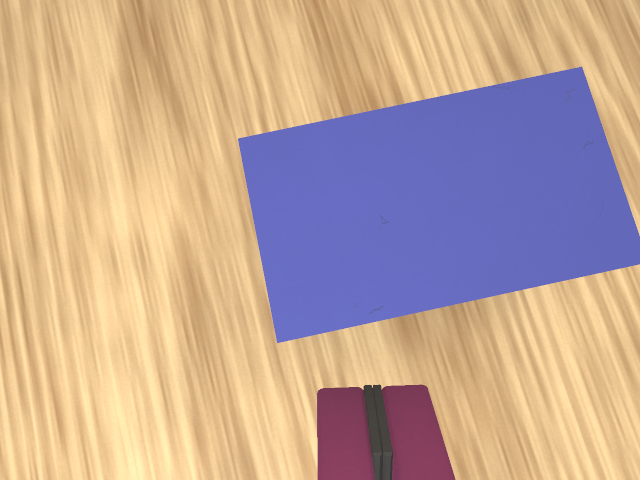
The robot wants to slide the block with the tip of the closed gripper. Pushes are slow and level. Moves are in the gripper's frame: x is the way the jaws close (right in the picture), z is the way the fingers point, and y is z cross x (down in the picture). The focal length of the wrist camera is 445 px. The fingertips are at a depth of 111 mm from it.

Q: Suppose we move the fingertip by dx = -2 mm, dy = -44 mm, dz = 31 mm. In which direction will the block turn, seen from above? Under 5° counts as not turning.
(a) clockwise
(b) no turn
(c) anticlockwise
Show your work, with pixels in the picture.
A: The push goes from (371, 403) to (352, 195).
In the picture, it goes mostly up.
The center of mass is at (412, 223). Projected to the push's height, it's at (425, 209).
The push's line passes left of the center of mass.
Pushing up, left of the center of mass, turns it clockwise.
Answer: a
